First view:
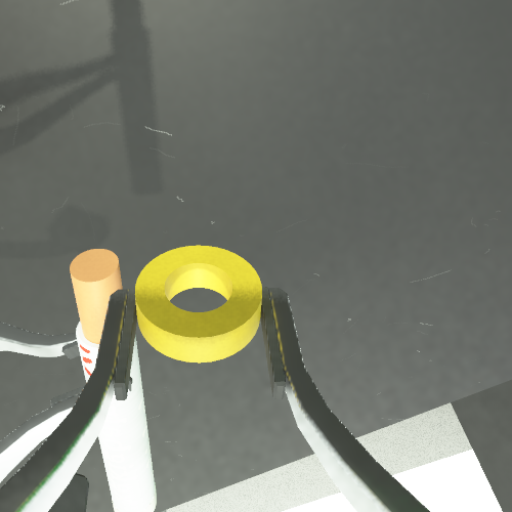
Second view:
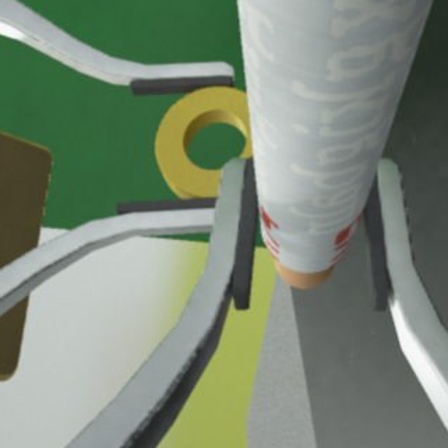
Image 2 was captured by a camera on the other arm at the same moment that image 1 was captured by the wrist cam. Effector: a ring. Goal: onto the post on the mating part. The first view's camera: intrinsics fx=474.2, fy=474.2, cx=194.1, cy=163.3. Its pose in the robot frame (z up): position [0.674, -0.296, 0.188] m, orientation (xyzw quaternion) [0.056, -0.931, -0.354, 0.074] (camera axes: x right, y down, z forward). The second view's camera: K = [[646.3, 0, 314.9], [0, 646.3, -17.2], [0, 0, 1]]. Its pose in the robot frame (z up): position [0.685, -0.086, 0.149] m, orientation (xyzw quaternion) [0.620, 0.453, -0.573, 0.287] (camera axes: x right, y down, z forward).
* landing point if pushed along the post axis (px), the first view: (199,321)
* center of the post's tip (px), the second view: (304,255)
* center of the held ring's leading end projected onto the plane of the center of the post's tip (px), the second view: (213,133)
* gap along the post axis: 2.7 mm
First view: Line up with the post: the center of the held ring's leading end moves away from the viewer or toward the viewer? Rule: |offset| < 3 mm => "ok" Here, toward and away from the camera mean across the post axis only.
away
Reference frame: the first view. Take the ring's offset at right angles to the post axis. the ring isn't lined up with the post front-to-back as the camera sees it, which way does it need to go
back, away from the camera
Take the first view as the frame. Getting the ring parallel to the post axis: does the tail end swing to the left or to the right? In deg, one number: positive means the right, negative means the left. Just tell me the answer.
-1
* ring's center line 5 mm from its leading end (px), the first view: (198,292)
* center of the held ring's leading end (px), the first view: (198,311)
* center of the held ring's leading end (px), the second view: (214,139)
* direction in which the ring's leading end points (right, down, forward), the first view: [0.01, 0.87, 0.49]
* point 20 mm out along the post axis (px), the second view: (302,279)
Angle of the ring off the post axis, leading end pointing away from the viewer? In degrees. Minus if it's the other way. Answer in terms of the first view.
-1
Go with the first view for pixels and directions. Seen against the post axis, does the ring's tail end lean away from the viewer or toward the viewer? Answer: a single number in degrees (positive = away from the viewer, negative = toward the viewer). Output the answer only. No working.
1
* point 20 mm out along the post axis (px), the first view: (81,190)
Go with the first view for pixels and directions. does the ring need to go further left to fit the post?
yes
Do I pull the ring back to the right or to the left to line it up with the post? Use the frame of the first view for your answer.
left
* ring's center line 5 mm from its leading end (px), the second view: (217,148)
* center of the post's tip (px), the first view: (94,264)
